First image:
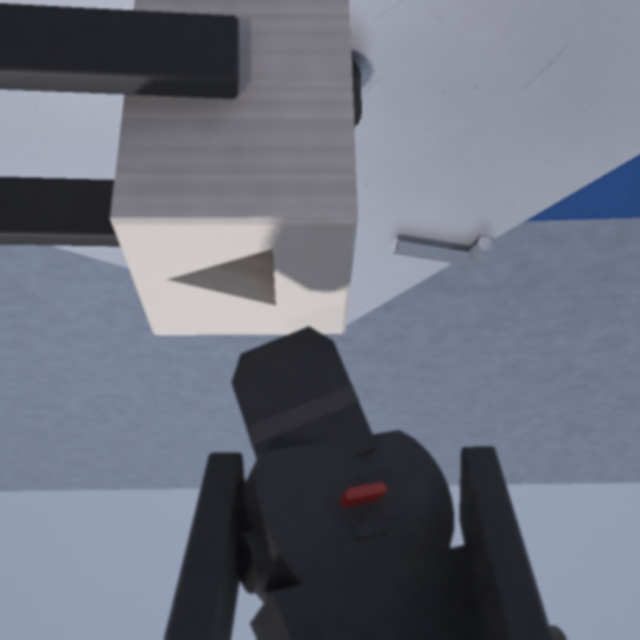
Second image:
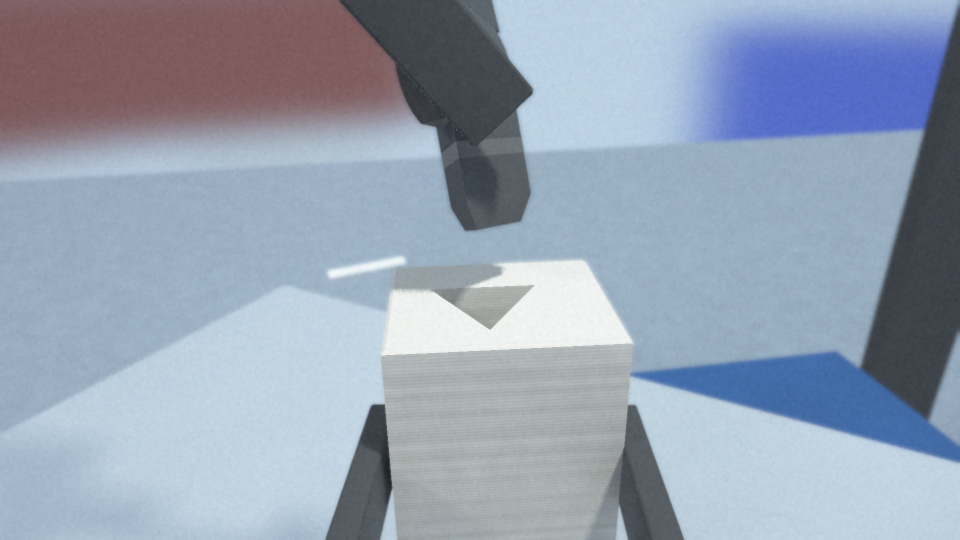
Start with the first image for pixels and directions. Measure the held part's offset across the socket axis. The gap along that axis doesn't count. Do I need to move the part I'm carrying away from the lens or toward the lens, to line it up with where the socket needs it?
I need to move it toward the lens.

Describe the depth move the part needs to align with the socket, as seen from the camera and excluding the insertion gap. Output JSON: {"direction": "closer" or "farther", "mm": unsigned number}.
{"direction": "closer", "mm": 0.8}

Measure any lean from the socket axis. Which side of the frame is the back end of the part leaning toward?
Right

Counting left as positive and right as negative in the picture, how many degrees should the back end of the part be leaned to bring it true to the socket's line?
18°

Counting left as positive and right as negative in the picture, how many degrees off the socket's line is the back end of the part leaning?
-18°

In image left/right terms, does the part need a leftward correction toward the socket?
Yes

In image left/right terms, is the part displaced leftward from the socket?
No

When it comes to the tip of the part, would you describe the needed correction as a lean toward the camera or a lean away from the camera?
Toward

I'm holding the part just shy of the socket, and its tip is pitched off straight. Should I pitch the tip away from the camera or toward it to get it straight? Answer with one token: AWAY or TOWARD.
TOWARD

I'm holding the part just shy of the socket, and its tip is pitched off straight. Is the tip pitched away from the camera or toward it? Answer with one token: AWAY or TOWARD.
AWAY

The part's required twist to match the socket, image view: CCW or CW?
CCW

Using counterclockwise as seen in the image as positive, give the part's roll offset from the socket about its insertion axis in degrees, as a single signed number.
-19
